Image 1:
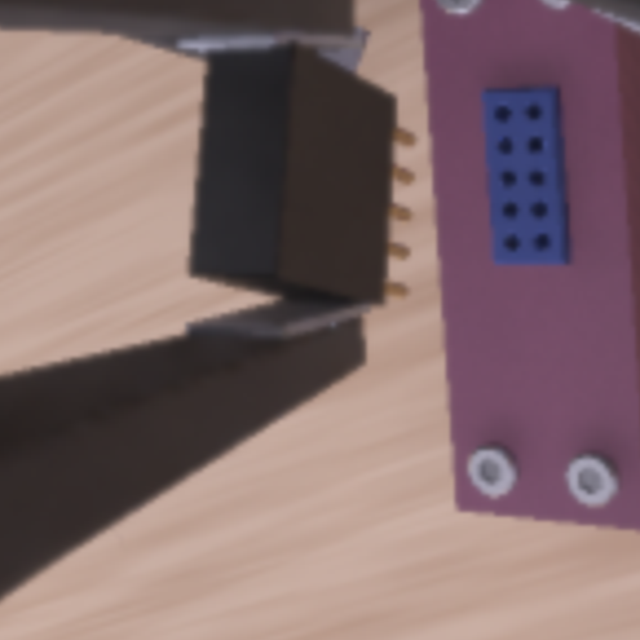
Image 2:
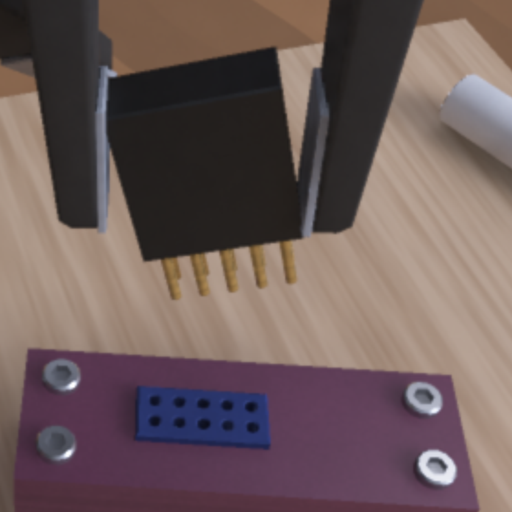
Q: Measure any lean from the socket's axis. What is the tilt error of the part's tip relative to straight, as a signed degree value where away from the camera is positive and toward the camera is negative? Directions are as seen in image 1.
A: +10°

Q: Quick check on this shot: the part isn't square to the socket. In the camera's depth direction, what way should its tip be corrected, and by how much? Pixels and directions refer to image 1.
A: Toward the camera, 10°

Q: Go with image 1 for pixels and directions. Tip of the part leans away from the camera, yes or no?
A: Yes

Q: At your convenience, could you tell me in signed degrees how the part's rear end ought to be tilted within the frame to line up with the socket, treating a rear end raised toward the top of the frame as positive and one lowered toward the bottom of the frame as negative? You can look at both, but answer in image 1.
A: -15°

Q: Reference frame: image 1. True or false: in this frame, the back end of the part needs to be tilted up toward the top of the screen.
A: False

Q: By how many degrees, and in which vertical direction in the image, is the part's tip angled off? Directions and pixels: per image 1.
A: 15° down
